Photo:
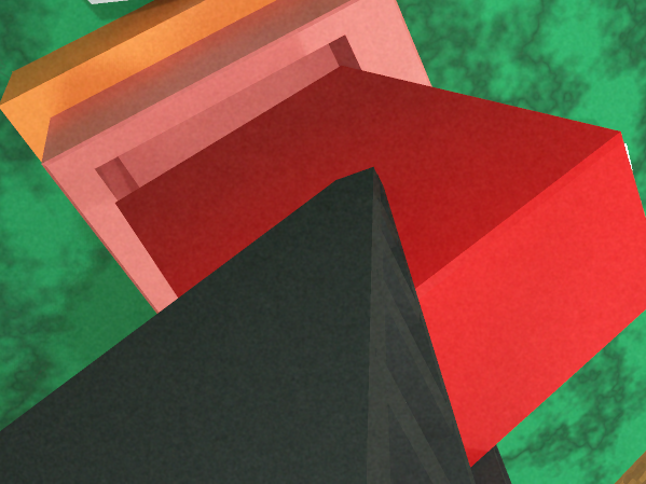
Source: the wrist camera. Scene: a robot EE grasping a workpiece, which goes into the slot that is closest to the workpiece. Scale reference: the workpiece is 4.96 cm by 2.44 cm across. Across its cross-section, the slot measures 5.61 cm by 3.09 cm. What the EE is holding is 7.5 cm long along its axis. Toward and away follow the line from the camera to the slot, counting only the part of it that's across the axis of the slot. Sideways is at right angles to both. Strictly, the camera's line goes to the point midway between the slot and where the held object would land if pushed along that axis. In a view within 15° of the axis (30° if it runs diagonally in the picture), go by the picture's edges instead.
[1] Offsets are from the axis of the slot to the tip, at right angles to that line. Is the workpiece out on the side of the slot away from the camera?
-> No
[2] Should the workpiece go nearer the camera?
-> No
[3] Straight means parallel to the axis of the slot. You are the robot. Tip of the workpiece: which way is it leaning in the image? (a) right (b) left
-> b
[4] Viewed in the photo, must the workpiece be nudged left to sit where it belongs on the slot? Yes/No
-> No
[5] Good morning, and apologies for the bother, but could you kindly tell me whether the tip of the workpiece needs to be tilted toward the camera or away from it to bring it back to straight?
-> Toward
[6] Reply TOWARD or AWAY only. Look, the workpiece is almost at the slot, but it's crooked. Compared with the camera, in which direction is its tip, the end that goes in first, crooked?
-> AWAY
